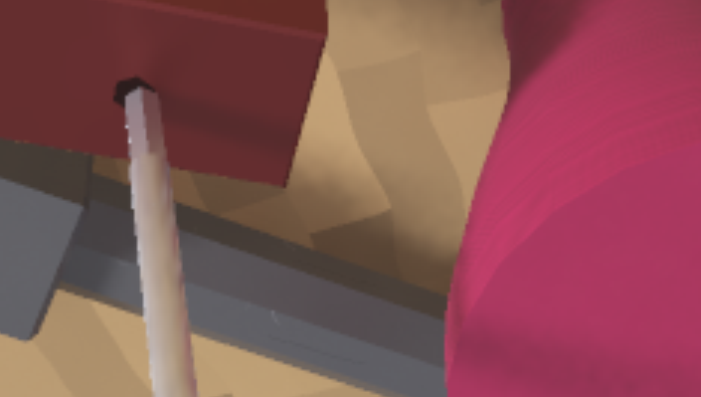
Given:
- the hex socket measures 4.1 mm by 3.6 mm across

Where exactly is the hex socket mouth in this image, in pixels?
[134, 94]
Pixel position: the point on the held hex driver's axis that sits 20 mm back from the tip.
[157, 242]
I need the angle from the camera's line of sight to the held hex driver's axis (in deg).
35
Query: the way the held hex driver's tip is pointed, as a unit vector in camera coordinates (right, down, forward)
[-0.10, -0.78, 0.62]
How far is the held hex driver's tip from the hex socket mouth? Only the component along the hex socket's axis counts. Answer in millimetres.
0 mm
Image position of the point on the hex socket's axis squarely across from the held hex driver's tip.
[133, 96]
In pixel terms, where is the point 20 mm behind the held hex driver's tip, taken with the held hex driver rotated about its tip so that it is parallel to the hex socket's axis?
[131, 245]
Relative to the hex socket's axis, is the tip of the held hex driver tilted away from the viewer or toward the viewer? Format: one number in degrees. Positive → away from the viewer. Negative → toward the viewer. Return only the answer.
1
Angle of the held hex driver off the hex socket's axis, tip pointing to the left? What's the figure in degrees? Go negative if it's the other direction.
6
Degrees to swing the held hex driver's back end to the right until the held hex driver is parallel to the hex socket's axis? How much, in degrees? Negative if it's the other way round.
-6
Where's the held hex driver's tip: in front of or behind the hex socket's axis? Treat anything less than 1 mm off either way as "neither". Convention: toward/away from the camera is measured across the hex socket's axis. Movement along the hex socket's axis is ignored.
neither
